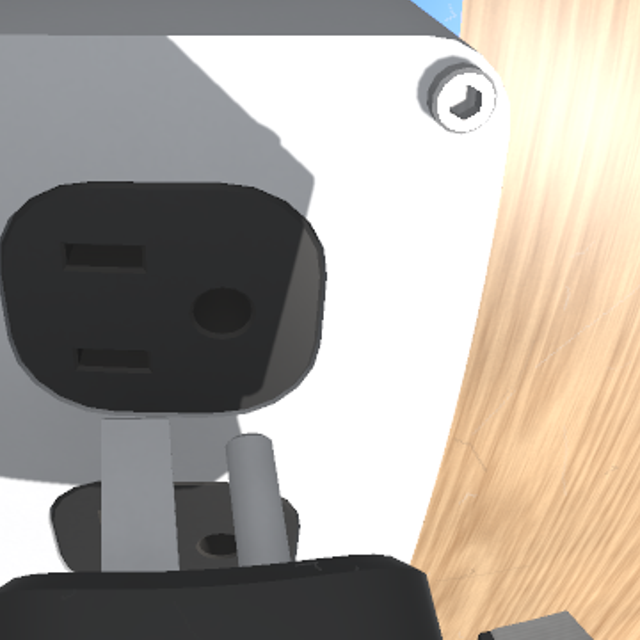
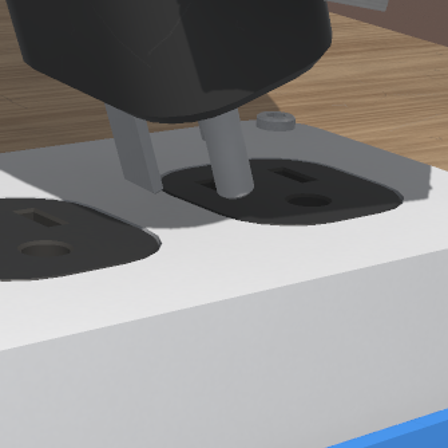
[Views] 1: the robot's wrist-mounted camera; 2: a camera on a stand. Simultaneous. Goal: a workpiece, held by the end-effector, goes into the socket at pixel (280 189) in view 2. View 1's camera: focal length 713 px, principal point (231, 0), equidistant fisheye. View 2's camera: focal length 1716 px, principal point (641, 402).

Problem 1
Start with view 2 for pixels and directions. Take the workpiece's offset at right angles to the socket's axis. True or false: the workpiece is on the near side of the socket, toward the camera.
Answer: True

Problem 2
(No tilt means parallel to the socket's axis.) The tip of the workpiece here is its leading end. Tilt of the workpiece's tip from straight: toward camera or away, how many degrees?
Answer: Away, 14°

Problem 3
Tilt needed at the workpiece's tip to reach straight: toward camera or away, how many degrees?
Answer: Toward, 14°

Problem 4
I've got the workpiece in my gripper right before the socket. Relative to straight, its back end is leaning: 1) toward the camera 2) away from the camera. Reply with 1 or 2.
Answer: 1

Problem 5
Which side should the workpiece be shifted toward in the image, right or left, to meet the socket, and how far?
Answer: Right, 9.5 mm

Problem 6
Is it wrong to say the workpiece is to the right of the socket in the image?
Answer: Yes

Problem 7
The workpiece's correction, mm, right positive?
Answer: 9.5 mm

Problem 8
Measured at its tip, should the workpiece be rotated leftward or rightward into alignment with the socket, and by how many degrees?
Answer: Leftward, 11°

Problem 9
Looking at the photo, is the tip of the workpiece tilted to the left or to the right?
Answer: To the right.

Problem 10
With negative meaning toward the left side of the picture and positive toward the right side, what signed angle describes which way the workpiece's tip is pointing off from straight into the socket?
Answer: +11°
